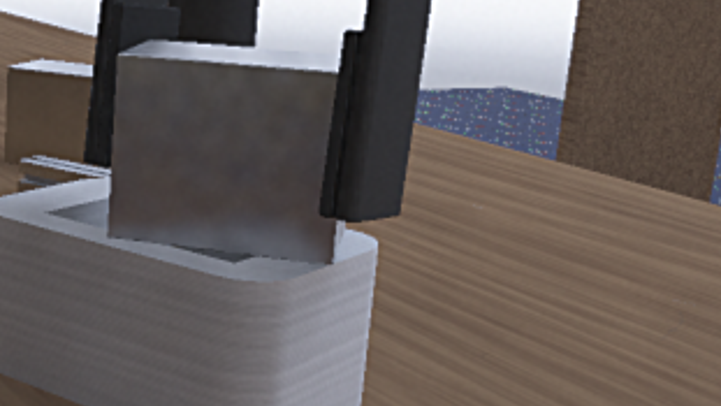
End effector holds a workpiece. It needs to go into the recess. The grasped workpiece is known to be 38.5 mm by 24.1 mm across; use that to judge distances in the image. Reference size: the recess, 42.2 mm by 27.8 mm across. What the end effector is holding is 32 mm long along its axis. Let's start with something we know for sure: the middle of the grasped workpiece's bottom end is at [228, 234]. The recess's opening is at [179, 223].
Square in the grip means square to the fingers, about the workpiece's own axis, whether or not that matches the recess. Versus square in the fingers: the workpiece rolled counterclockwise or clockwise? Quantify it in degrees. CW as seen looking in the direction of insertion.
24° counterclockwise

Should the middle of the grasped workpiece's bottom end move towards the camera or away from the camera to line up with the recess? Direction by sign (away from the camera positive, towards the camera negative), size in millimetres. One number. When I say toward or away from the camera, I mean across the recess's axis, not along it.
5.6

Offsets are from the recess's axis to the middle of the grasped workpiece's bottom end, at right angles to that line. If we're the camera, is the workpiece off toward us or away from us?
toward us

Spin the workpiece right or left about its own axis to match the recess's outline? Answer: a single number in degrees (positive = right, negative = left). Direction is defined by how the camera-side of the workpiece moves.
-24

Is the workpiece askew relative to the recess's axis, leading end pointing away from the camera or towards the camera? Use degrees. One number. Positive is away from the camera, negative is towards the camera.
0

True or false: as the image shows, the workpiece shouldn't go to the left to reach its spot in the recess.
False

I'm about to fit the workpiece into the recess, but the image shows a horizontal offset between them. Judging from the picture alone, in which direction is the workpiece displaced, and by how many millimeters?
Right, 8.9 mm.

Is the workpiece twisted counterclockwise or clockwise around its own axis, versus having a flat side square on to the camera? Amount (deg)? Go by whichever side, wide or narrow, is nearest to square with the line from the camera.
8° clockwise

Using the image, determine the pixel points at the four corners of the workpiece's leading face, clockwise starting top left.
[106, 237], [139, 207], [344, 231], [332, 266]

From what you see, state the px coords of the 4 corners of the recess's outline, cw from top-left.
[43, 212], [135, 191], [320, 235], [234, 263]

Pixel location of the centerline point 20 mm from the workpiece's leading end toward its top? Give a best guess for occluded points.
[237, 123]

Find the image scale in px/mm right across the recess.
5.5

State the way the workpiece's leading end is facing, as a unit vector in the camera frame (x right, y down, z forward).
[-0.05, 0.97, 0.23]

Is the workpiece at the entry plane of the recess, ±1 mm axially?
yes

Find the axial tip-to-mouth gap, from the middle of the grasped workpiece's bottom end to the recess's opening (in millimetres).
0.1

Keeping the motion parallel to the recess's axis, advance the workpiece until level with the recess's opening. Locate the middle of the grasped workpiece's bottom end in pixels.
[228, 235]
